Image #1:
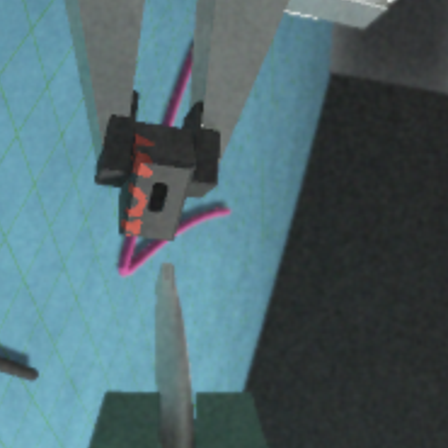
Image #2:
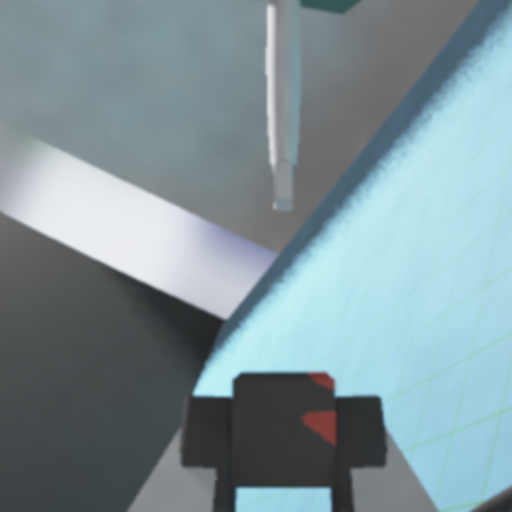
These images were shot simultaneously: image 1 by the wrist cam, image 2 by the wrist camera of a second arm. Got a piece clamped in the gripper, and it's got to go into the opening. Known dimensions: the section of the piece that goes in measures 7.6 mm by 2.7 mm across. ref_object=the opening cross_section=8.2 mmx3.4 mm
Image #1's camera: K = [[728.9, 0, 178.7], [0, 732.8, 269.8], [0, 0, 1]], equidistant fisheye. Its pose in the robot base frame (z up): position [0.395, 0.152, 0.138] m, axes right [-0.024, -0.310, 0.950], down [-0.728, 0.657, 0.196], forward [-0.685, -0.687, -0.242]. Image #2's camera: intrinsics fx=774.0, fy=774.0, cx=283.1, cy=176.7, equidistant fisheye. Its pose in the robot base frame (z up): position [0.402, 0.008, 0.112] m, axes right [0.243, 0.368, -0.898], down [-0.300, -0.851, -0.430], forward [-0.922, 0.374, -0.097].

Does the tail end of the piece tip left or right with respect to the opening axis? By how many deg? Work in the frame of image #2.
0°
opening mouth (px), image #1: (157, 197)
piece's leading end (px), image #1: (164, 275)
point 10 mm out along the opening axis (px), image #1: (159, 224)
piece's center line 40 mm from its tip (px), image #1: (177, 436)
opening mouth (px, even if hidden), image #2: (283, 375)
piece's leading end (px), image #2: (283, 204)
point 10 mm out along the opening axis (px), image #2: (283, 309)
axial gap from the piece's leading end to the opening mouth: 26.4 mm
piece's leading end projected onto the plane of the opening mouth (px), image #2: (283, 375)
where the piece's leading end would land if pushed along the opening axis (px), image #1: (157, 197)

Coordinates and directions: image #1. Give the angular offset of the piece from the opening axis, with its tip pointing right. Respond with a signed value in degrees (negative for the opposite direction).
0

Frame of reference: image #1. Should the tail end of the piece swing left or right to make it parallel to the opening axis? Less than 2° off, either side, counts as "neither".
neither
